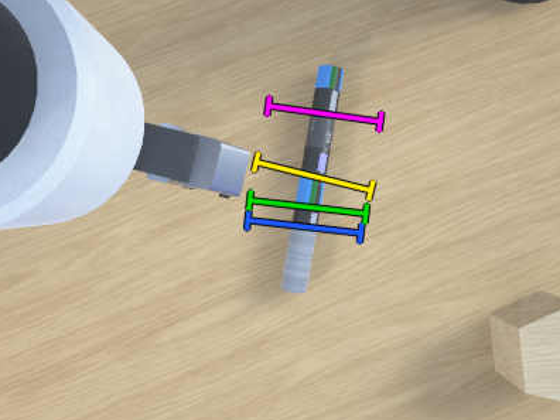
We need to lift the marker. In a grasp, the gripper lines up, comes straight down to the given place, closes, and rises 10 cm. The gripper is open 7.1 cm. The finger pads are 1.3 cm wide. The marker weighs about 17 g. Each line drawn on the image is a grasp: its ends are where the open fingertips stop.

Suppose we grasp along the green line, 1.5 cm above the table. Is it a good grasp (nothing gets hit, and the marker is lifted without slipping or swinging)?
No
